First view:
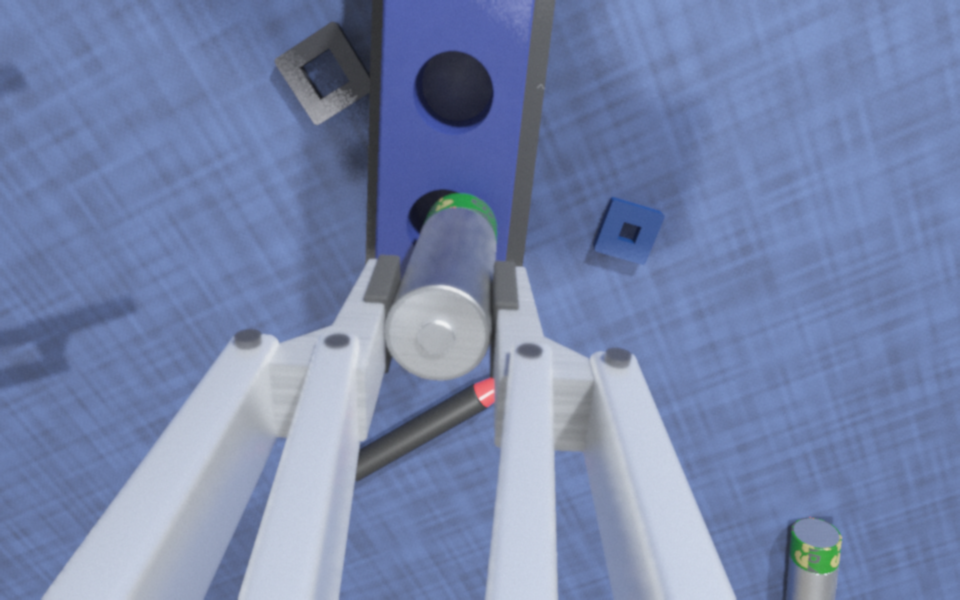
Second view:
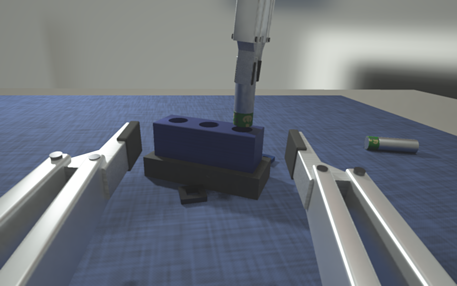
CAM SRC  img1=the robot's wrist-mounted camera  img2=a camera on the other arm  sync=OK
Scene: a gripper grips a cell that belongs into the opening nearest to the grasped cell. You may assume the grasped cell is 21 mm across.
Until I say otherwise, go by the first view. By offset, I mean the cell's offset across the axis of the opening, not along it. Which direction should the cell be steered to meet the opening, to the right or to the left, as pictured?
It should be steered to the left.
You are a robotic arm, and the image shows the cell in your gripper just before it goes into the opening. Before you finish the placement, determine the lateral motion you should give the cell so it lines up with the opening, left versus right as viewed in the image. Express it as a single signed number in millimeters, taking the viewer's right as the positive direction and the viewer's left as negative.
-5 mm
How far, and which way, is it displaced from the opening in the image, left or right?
5 mm right
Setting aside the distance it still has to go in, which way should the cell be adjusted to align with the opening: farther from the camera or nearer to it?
Farther
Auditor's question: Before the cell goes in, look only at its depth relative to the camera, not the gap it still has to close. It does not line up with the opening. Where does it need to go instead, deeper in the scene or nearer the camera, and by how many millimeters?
Deeper in the scene, 1 mm
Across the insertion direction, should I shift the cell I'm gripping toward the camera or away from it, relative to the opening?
I should shift it away from the camera.
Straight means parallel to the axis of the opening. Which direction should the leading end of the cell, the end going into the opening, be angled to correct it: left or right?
left
